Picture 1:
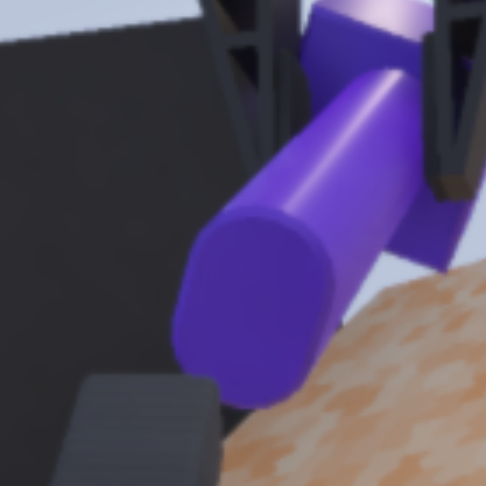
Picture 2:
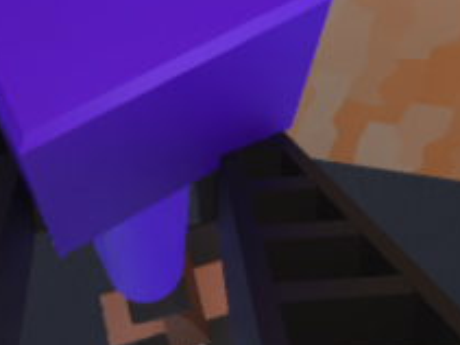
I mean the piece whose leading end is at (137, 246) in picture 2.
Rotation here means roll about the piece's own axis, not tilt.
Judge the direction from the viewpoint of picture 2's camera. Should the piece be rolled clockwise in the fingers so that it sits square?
yes
